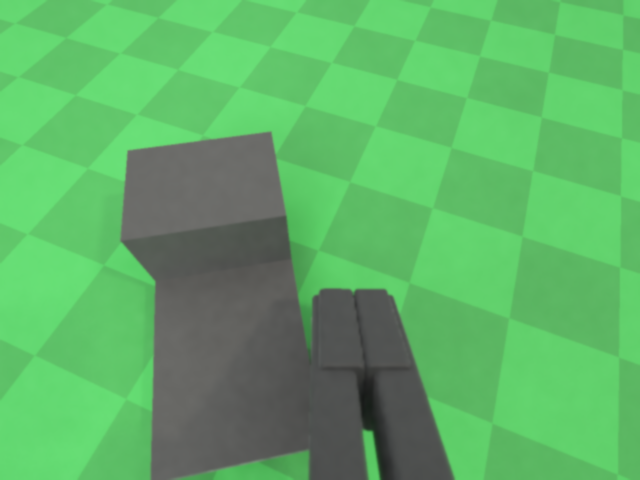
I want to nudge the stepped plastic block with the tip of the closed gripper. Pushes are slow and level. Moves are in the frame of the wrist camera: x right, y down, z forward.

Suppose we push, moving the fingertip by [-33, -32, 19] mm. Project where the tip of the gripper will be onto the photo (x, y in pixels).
[247, 208]

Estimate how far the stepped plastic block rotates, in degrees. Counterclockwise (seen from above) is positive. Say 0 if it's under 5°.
23

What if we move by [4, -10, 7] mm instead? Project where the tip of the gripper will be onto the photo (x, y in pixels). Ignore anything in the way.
[364, 280]

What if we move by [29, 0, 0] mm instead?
[454, 316]

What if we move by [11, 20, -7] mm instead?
[396, 398]

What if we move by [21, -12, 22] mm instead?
[409, 268]
